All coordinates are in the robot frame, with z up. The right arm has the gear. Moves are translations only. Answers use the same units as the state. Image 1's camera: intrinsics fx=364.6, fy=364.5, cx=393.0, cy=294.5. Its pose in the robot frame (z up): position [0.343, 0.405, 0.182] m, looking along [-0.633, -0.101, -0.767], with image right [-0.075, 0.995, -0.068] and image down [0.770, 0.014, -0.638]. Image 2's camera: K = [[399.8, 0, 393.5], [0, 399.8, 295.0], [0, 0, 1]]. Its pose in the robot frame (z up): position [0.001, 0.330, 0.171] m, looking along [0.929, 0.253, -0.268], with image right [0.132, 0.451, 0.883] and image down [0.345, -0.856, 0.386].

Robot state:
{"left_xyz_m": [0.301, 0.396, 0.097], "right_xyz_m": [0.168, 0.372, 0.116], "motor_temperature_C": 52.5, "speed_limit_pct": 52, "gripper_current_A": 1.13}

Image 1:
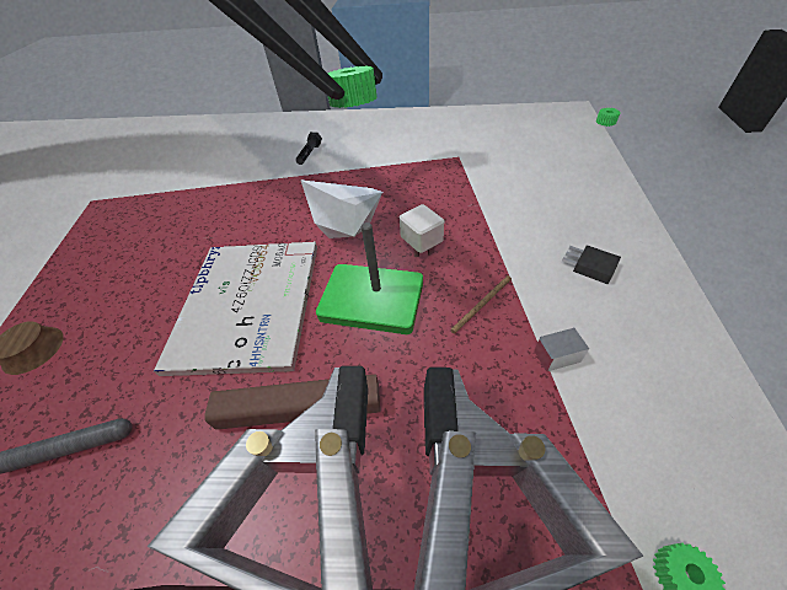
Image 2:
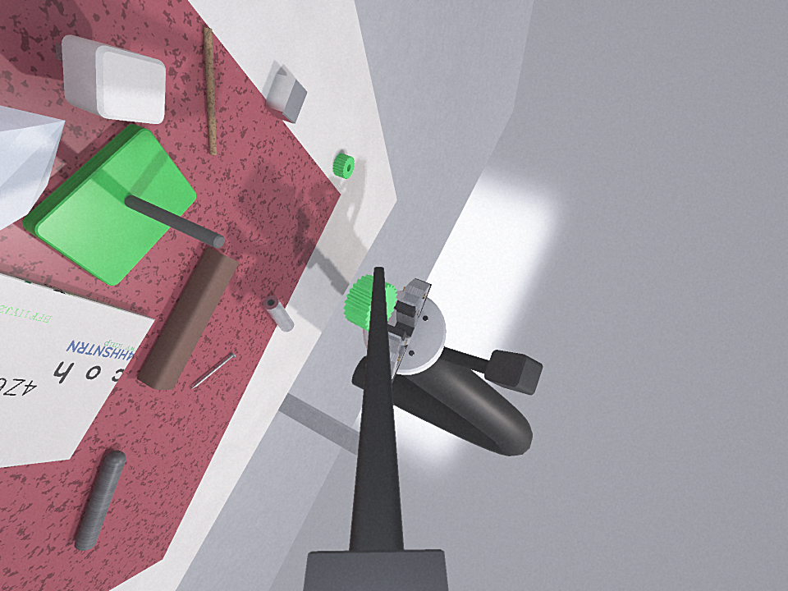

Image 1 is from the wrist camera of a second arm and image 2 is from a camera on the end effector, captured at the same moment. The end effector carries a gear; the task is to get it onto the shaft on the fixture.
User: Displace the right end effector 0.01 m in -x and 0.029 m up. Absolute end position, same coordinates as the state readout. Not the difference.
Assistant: [0.158, 0.372, 0.145]

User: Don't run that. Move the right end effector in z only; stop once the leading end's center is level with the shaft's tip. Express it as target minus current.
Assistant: [0.000, 0.000, -0.077]
